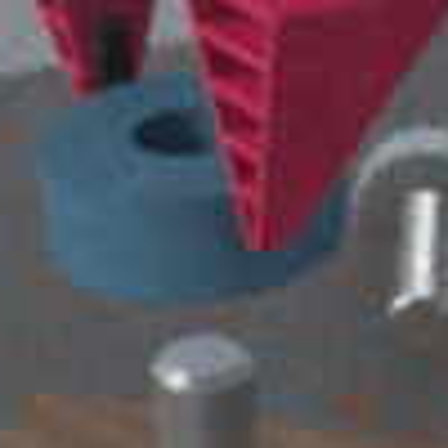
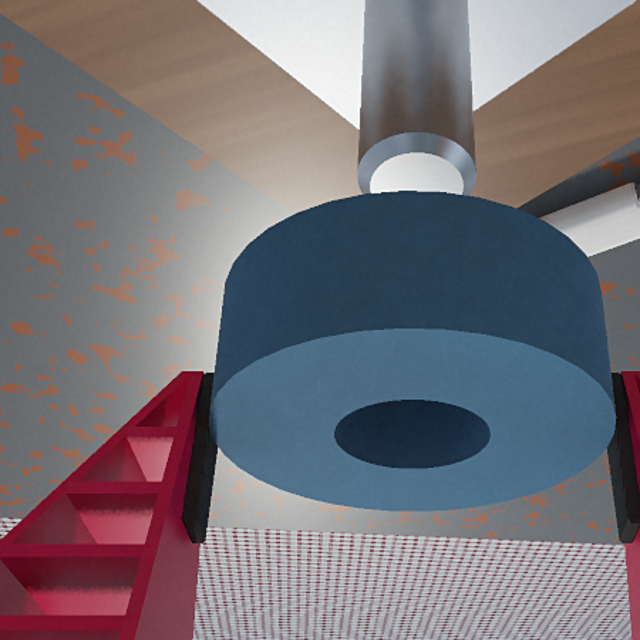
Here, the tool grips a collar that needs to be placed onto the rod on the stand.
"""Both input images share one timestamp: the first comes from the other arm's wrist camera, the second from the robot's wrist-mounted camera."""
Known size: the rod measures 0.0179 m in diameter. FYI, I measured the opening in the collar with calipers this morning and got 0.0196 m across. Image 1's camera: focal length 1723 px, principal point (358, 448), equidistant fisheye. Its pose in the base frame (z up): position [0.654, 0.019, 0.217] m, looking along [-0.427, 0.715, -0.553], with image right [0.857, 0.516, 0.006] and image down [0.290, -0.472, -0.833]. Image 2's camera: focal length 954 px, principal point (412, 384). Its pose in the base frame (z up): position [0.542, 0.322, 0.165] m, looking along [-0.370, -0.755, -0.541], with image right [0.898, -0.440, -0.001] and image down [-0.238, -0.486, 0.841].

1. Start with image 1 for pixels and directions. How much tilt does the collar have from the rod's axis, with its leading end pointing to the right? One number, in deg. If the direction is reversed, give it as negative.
+3
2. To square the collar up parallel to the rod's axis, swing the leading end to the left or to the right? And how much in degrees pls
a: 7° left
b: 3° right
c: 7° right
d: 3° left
d
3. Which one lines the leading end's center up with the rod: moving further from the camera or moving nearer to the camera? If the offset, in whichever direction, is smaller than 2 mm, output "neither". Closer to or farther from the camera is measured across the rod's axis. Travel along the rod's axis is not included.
neither
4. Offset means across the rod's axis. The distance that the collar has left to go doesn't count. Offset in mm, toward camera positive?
-1 mm
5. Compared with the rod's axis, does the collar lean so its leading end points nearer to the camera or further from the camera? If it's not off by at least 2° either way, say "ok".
ok
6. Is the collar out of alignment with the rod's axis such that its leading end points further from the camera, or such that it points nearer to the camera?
further
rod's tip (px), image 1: (202, 355)
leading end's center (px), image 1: (199, 229)
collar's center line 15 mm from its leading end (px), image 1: (191, 150)
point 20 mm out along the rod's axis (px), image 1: (198, 253)
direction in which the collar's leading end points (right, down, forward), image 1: [0.05, 0.81, 0.58]
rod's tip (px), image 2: (416, 187)
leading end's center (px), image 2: (412, 313)
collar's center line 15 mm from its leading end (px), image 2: (412, 411)
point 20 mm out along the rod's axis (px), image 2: (417, 293)
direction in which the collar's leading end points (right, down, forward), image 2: [0.00, -0.87, 0.49]
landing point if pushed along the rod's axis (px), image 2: (412, 183)
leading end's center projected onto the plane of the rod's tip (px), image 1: (205, 352)
